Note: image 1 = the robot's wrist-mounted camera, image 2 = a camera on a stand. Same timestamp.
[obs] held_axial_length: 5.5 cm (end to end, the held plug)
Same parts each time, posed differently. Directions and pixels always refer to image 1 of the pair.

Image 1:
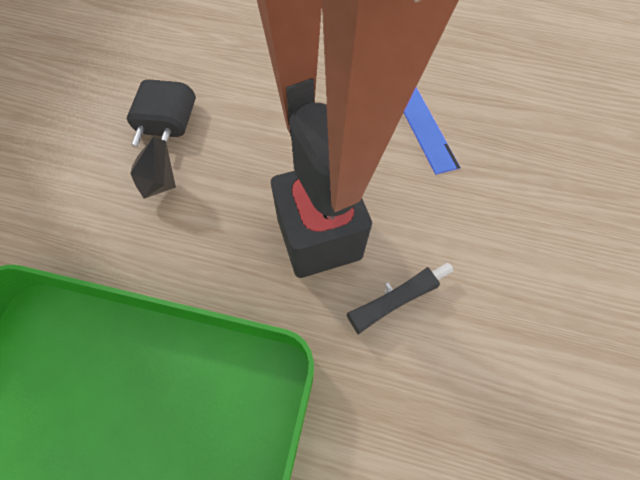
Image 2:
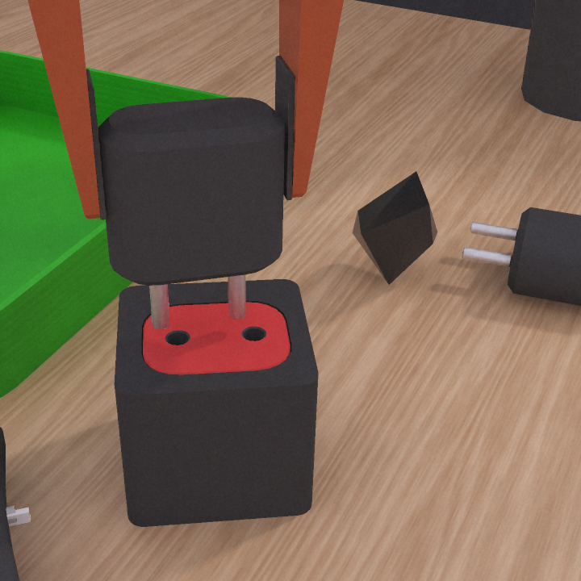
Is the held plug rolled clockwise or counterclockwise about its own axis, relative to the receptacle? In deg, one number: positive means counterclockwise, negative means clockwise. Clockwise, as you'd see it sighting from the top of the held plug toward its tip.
8
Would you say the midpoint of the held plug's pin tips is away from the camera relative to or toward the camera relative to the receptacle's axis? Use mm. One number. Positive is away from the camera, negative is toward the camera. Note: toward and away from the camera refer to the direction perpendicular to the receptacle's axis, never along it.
-4.0
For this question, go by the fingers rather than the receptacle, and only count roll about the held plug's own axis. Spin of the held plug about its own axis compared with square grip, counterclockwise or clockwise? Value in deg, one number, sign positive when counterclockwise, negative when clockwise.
0
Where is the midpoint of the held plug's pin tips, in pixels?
[323, 202]

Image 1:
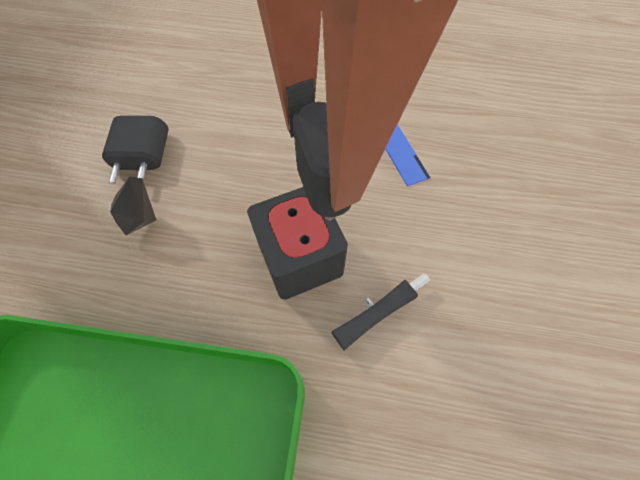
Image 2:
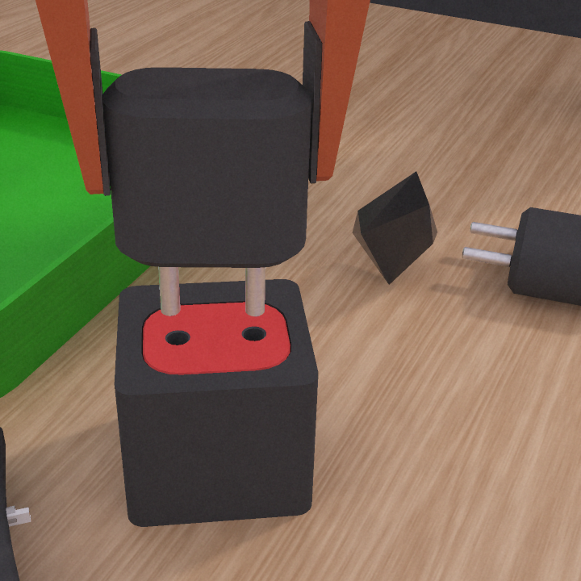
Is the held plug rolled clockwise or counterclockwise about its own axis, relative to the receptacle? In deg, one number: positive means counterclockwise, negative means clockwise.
-5
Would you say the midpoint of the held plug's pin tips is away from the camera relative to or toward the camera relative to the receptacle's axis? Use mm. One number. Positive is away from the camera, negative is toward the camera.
4.1
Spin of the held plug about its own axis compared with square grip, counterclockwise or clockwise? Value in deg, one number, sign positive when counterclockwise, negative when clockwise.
-8
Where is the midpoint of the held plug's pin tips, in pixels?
[323, 202]

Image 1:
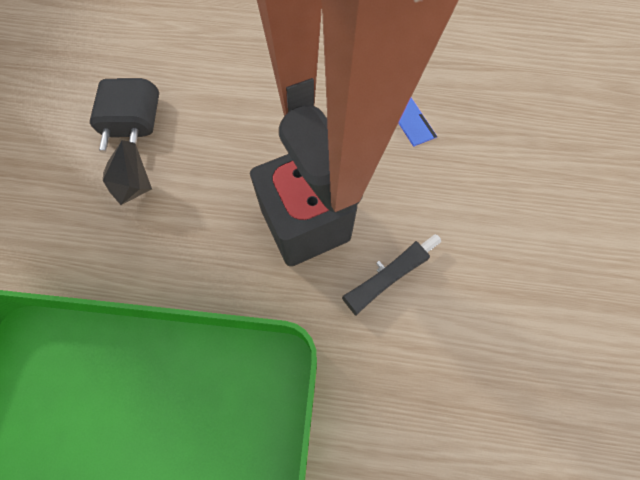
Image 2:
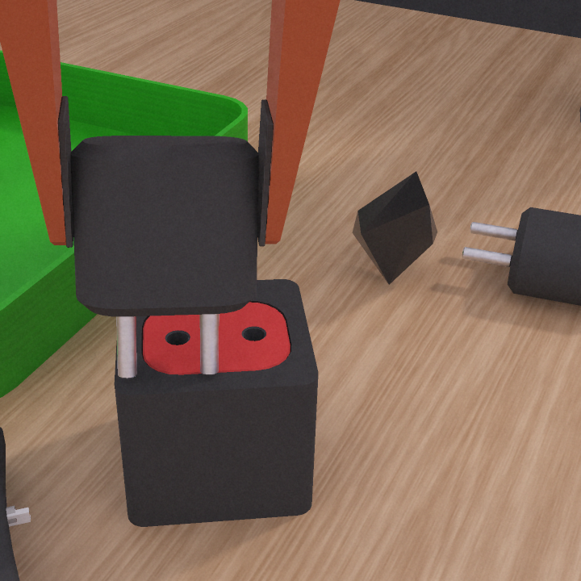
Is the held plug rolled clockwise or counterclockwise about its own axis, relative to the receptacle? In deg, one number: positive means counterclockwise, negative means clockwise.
3
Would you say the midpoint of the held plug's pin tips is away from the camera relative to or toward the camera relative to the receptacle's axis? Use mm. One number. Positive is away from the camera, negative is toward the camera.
-3.6
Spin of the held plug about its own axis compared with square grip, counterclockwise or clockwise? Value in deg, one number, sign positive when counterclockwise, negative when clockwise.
1
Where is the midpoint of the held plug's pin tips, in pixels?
[341, 192]

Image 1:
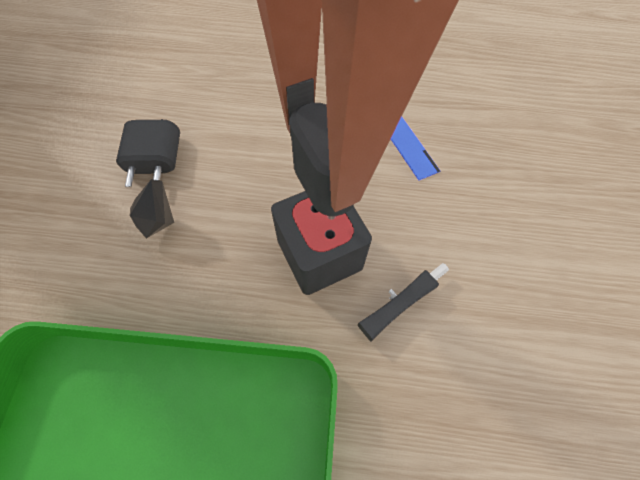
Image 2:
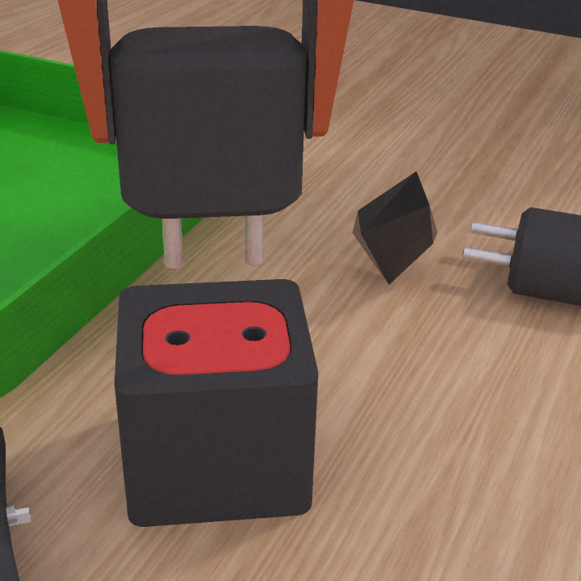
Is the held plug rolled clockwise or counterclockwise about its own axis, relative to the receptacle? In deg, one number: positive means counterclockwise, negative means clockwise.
0
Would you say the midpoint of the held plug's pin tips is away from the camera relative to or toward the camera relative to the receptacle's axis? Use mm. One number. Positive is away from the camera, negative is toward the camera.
0.0
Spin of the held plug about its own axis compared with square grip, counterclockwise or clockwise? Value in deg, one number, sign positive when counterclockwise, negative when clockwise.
0
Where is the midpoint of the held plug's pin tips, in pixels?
[323, 202]

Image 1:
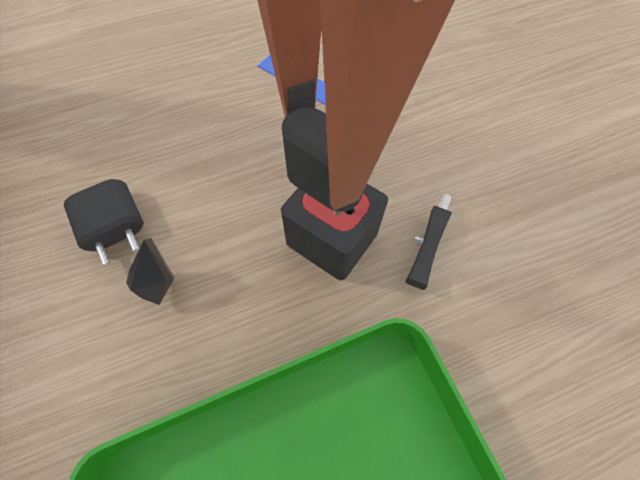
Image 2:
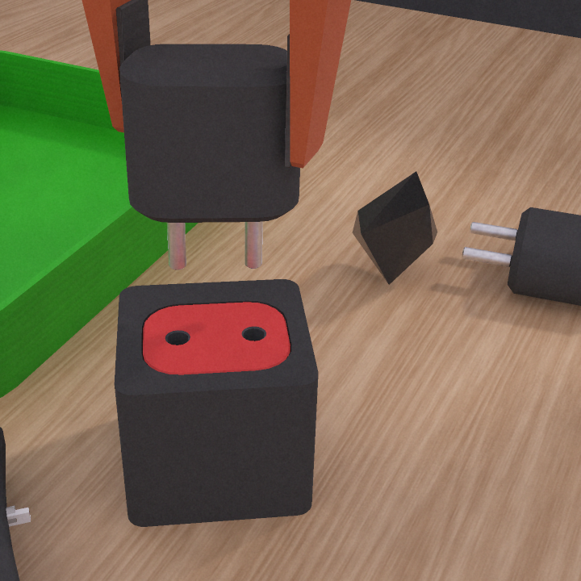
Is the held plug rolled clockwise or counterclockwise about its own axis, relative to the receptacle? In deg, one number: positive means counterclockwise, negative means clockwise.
-2
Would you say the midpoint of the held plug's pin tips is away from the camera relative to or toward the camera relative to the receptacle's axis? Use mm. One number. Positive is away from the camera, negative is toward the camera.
-9.3
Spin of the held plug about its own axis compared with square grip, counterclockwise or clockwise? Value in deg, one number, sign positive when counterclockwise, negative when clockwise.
26
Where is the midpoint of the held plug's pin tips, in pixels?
[323, 203]

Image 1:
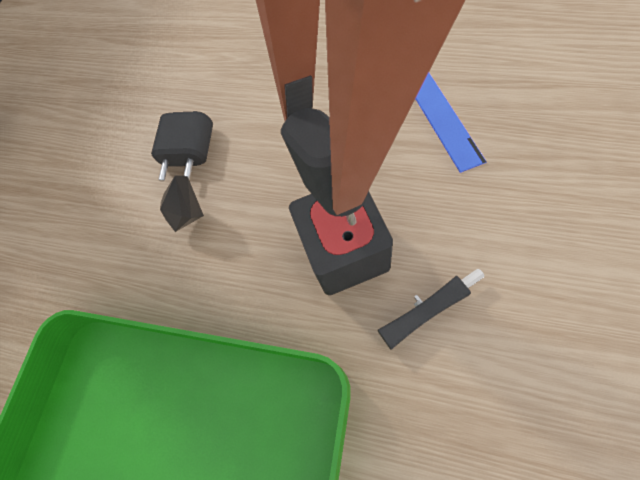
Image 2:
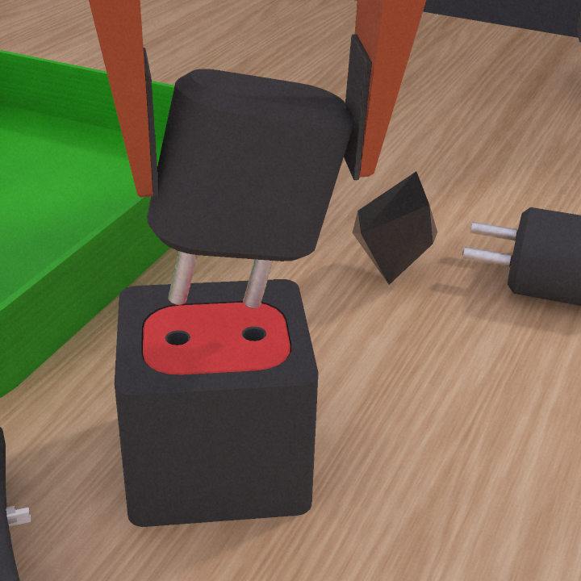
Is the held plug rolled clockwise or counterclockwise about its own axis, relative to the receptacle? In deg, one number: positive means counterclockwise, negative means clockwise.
12
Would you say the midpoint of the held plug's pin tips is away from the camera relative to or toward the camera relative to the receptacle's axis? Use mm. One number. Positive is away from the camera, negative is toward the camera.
0.2
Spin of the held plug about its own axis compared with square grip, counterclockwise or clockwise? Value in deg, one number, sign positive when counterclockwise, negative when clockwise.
7
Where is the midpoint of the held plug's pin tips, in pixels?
[342, 211]
